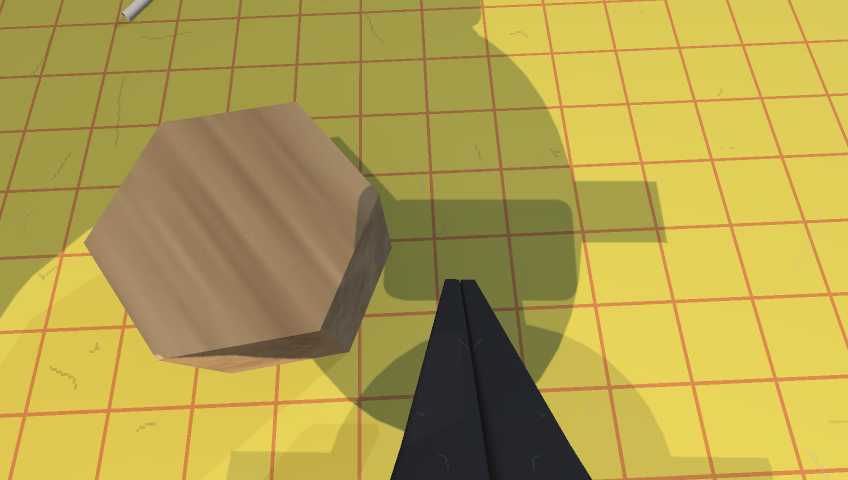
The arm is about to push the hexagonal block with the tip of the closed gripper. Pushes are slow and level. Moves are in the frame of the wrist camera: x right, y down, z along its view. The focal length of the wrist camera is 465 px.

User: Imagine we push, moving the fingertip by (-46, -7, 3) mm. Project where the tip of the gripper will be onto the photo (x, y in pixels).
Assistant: (265, 275)

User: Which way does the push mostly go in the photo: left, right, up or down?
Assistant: left

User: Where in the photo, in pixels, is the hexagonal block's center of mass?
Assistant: (261, 245)

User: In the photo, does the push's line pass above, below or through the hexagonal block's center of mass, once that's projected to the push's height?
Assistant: Below it

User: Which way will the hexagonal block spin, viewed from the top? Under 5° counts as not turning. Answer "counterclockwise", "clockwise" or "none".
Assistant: clockwise
